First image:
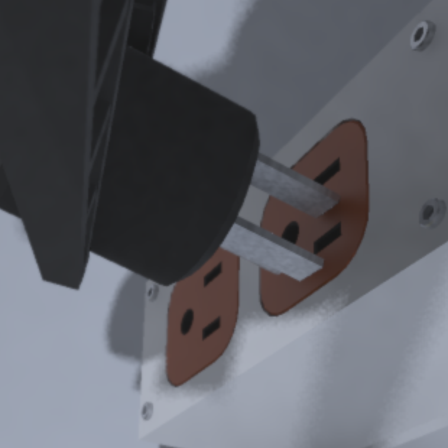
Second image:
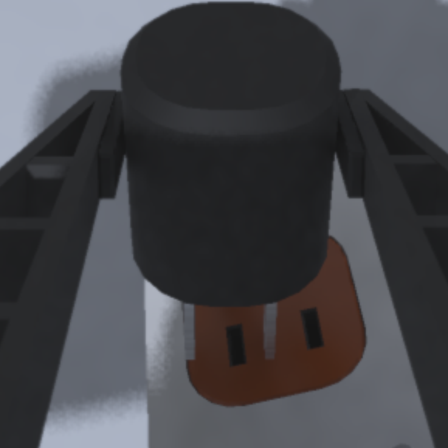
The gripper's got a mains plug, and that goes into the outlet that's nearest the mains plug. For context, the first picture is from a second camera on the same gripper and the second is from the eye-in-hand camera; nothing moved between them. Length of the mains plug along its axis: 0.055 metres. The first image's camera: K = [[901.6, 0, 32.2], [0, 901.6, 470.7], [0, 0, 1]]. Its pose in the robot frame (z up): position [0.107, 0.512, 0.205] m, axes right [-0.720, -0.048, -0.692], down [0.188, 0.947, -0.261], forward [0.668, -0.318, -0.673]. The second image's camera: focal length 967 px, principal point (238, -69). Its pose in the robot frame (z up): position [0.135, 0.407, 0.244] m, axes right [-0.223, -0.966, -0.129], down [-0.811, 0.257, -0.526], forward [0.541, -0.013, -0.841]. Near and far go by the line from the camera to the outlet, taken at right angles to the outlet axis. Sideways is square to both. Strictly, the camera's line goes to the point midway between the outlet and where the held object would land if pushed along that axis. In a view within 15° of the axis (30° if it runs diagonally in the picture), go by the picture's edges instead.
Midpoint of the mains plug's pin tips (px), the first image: (303, 251)
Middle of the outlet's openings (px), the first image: (308, 221)
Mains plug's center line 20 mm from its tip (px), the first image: (206, 201)
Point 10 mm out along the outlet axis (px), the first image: (260, 207)
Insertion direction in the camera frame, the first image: [0.94, 0.17, 0.29]
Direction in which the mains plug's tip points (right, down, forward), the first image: [0.90, 0.36, 0.24]
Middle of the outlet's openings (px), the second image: (269, 310)
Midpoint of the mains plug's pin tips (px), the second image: (229, 316)
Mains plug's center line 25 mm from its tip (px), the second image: (230, 208)
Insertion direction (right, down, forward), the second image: [0.20, 0.84, 0.51]
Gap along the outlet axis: 1.5 mm
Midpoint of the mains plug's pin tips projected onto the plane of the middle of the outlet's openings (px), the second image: (231, 322)
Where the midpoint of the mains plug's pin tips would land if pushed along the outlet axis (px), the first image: (311, 253)

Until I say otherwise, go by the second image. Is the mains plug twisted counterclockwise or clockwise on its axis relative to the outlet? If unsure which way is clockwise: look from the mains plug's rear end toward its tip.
Clockwise

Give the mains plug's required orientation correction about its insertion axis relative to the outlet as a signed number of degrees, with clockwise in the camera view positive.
-5°

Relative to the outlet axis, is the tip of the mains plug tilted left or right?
Left

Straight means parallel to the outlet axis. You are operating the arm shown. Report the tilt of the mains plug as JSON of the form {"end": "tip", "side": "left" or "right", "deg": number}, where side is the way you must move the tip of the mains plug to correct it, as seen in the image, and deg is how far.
{"end": "tip", "side": "right", "deg": 12}
